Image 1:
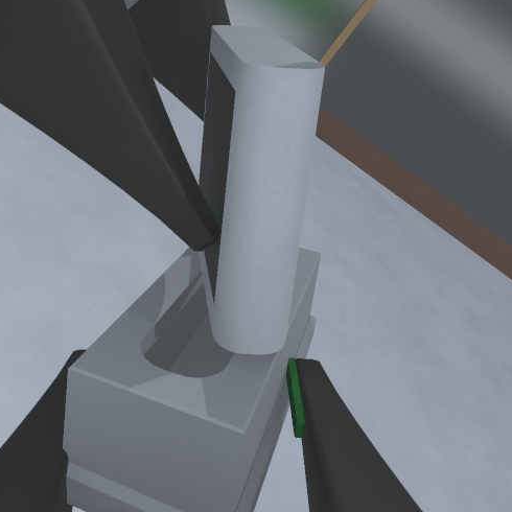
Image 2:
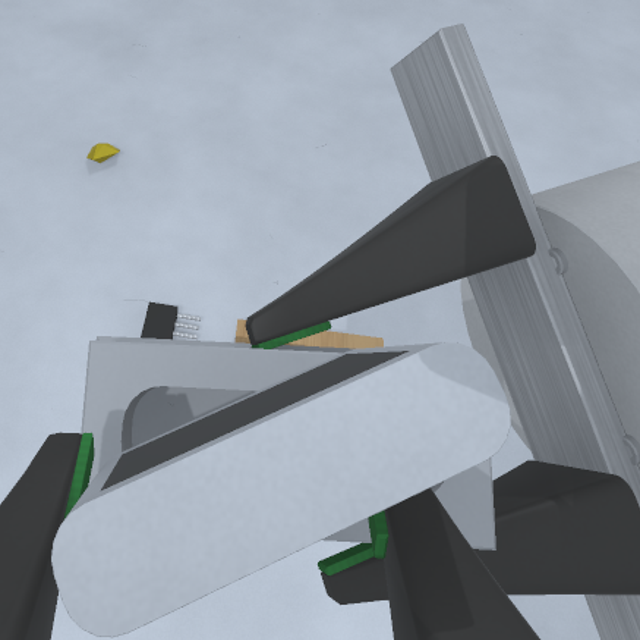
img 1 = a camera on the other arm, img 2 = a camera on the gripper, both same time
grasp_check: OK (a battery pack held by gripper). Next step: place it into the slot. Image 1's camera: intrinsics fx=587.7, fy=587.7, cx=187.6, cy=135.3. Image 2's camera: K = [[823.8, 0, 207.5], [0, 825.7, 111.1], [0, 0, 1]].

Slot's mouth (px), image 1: [222, 296]
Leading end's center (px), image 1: [232, 274]
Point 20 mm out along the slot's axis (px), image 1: [236, 199]
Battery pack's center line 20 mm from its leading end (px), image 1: [242, 181]
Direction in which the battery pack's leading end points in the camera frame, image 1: [-0.07, 0.95, 0.29]
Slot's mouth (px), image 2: [284, 441]
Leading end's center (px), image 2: [249, 440]
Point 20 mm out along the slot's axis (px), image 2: [295, 451]
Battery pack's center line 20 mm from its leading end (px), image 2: [262, 454]
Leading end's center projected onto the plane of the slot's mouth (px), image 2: [249, 439]
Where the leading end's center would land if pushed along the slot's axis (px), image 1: [231, 284]

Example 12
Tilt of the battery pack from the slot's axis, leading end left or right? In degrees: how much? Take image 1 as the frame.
1.6 degrees right

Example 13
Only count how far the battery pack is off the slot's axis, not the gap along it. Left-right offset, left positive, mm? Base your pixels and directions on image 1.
-1.3 mm

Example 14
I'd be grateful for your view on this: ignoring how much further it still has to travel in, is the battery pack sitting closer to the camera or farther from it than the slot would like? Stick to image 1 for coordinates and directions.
farther

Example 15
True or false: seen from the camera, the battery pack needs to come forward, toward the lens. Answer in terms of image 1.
True

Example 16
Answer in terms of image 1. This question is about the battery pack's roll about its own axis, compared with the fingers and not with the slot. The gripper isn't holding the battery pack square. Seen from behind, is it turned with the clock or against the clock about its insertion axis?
It's turned against the clock.

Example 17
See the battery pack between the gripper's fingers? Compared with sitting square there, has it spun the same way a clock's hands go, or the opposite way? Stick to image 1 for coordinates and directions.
It has spun the opposite way to a clock's hands, by 24.6°.

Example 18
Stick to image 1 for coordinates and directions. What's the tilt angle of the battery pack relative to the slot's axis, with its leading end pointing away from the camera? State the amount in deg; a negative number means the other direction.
2.8

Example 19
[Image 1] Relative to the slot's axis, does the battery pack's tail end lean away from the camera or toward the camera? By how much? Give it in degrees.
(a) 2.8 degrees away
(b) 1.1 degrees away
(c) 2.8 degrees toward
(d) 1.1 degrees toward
c

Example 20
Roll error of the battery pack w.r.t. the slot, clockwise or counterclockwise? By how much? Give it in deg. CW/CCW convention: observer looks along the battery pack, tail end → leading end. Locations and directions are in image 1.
25.5 degrees counterclockwise

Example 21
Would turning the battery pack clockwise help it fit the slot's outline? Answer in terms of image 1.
Yes.
